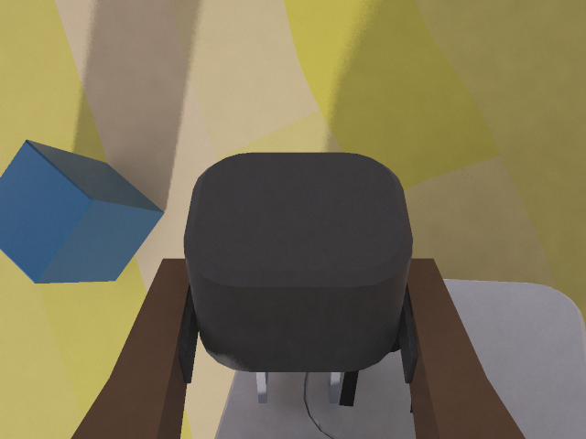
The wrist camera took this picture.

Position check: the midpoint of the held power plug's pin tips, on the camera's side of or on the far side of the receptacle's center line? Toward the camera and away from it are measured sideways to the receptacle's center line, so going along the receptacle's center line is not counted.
Far side
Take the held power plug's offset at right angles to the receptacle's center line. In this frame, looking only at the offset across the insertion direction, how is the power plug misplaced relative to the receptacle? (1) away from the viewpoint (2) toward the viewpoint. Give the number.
1
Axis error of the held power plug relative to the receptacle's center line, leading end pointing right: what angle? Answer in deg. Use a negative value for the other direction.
-11
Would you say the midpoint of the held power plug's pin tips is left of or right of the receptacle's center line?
Left
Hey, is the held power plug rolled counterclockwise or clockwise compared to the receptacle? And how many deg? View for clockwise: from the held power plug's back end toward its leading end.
12 degrees counterclockwise
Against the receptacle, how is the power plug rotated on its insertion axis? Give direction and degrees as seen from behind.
Anticlockwise 12°
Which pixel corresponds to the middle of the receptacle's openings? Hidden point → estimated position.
x=386, y=366
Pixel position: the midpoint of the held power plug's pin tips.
x=298, y=364
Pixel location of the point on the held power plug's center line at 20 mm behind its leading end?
x=298, y=298
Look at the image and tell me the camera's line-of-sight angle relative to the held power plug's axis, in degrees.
33
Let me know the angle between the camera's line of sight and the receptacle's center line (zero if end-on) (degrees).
31
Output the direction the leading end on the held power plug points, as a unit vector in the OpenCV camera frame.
[0.00, 0.73, 0.69]
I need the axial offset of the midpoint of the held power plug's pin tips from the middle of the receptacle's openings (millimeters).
1.4
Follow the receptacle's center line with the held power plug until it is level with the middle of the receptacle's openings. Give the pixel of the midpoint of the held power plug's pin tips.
x=299, y=368
